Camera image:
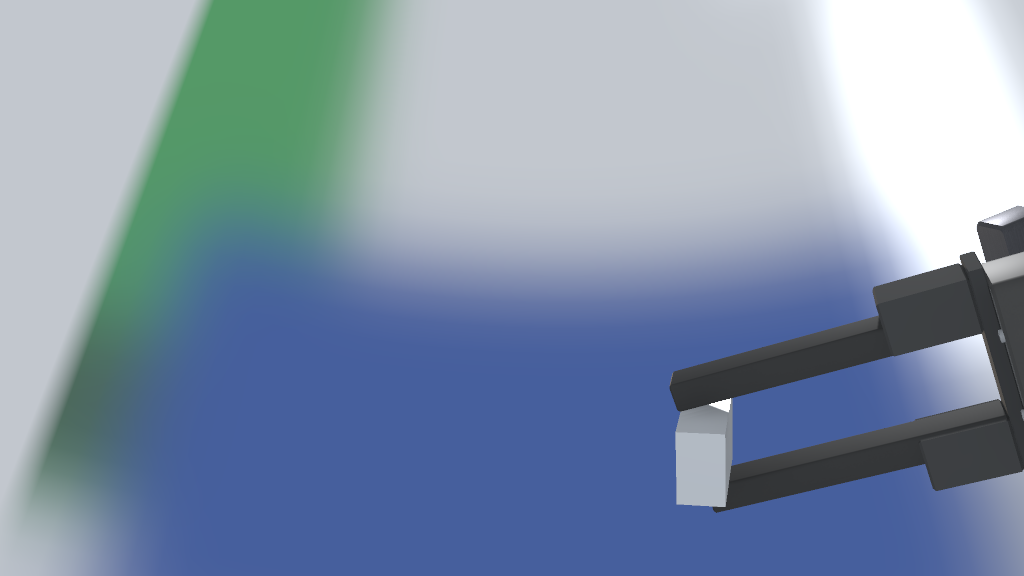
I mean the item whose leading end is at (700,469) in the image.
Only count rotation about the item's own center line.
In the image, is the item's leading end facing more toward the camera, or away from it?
Toward
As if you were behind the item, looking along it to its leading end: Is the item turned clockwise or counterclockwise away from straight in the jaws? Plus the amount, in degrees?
Counterclockwise, 18°
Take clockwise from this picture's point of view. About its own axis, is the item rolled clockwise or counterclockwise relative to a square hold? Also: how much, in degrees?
Clockwise, 18°
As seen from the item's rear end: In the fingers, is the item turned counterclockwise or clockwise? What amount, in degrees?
Counterclockwise, 18°
